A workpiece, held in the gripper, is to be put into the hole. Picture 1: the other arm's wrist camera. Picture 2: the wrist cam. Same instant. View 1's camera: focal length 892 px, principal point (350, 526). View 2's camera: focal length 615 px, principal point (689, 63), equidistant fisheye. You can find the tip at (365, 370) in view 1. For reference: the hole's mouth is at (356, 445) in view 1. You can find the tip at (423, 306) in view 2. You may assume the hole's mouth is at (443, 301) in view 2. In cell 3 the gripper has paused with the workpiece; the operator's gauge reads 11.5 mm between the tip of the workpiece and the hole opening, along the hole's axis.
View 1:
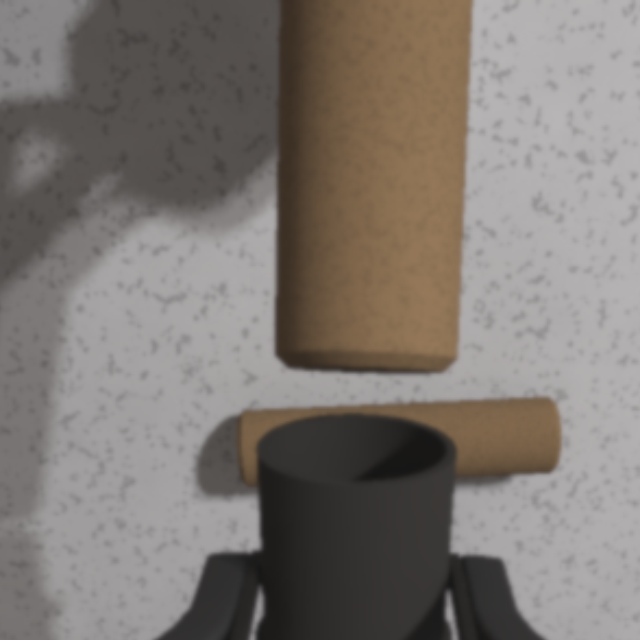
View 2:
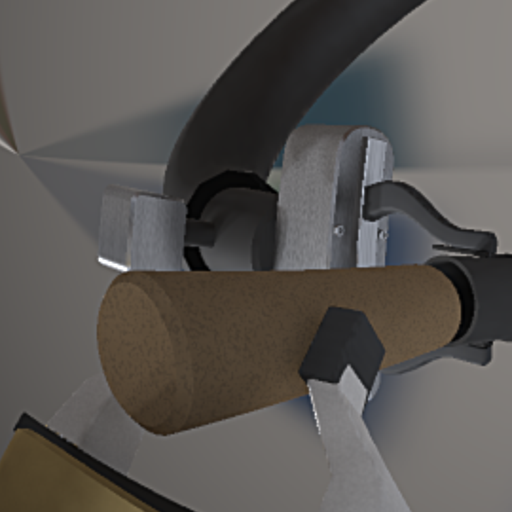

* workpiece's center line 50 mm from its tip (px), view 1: (375, 24)
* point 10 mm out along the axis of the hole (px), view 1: (357, 384)
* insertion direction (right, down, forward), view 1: [-0.01, 0.90, 0.44]
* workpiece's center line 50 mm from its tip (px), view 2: (336, 324)
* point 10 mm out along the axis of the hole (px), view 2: (422, 302)
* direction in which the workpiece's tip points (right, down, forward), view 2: [0.05, 0.27, 0.96]
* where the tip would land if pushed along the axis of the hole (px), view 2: (448, 305)
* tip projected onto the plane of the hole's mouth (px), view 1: (364, 441)
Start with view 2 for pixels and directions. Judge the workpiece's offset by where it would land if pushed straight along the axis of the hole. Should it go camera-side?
No.
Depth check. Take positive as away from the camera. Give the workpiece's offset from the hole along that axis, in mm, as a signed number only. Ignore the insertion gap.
-1.9
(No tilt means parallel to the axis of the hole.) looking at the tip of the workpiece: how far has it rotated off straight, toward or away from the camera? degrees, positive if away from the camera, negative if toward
+18°
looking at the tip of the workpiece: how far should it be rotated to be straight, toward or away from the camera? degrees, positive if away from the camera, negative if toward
-18°
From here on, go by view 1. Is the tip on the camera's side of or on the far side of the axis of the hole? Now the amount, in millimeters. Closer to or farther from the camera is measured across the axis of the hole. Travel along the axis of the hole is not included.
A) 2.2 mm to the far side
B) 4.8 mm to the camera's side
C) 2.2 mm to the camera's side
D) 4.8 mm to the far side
A
